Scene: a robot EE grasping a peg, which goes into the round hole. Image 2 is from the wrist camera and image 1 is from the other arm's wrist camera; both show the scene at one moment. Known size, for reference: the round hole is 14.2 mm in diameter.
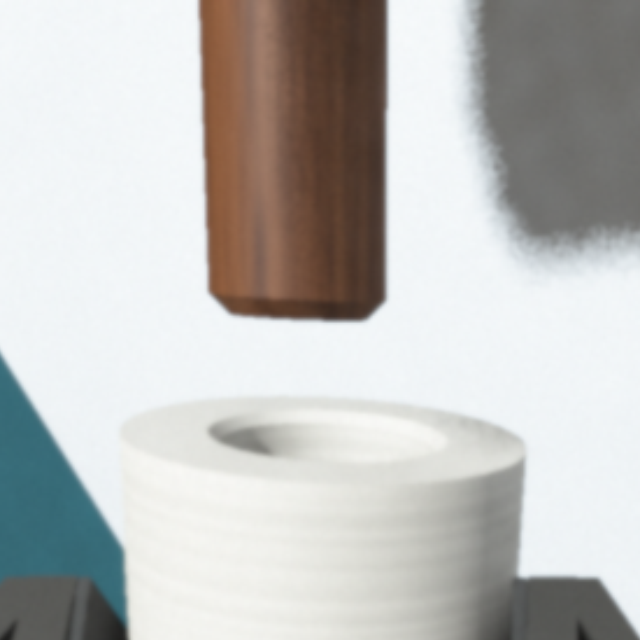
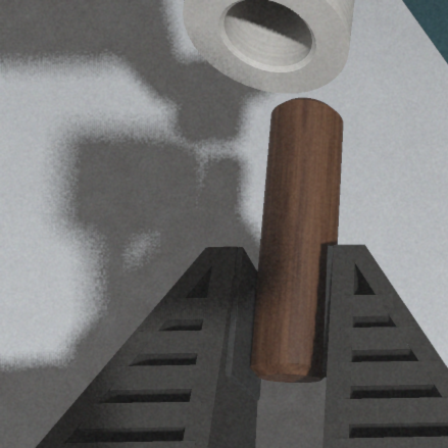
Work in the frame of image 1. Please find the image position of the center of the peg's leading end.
(298, 317)

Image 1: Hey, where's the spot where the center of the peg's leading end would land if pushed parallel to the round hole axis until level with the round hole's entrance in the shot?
(298, 397)

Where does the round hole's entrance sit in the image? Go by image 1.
(328, 434)

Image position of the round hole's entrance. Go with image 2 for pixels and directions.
(268, 38)

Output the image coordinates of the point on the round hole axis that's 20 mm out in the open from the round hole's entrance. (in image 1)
(331, 106)

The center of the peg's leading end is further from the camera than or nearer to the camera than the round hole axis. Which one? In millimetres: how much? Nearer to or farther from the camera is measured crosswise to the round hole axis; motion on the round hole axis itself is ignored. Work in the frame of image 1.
further, 12.5 mm

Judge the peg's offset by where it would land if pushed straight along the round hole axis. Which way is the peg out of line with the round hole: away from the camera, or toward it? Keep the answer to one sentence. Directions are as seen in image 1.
It is out of line away from the camera.

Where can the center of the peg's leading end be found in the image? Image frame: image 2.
(308, 114)

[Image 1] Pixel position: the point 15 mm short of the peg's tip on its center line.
(295, 93)

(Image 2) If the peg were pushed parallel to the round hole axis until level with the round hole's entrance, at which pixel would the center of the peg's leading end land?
(311, 88)

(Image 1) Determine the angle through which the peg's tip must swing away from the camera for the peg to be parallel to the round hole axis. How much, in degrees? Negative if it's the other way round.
5

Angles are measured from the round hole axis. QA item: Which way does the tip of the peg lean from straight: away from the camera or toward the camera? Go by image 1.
The tip leans 5° toward the camera.

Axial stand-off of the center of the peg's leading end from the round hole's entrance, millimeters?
5.7 mm

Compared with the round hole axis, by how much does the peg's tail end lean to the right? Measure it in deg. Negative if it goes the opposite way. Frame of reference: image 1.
-1

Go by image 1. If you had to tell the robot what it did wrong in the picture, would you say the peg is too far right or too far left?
I'd say it's too far left.
